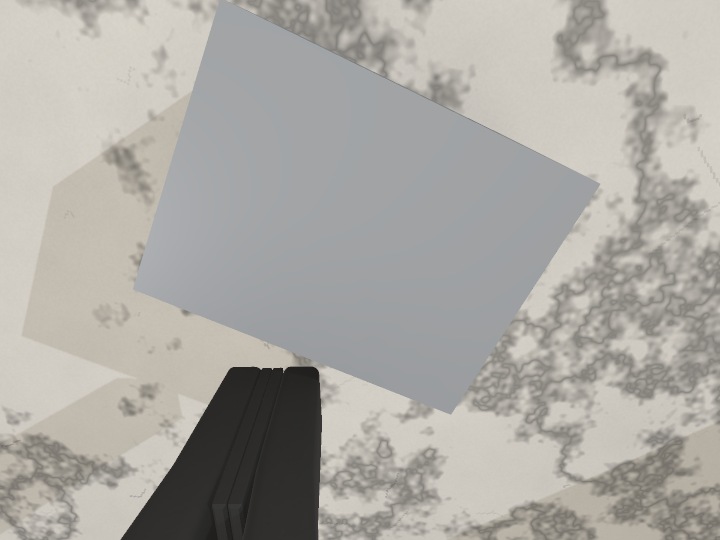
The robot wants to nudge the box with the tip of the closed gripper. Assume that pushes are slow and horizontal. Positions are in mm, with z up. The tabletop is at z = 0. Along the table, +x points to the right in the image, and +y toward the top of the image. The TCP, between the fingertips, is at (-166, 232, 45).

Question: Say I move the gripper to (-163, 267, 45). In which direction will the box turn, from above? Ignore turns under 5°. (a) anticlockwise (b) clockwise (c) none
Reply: b

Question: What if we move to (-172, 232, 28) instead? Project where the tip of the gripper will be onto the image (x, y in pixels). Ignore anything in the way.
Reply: (262, 358)

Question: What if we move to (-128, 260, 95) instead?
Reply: (510, 471)

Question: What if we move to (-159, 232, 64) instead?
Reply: (290, 460)

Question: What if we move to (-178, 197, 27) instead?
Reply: (254, 457)

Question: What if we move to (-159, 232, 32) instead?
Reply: (309, 367)

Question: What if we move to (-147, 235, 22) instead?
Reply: (360, 336)
